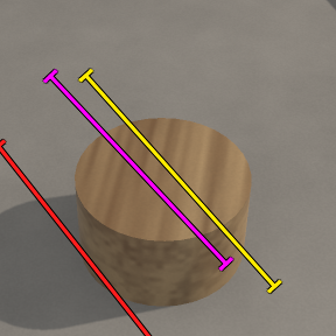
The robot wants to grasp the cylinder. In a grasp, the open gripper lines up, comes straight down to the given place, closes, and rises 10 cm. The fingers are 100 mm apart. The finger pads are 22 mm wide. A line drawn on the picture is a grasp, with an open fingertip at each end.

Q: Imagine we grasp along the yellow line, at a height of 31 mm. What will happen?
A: The fingers miss it, and close on air.
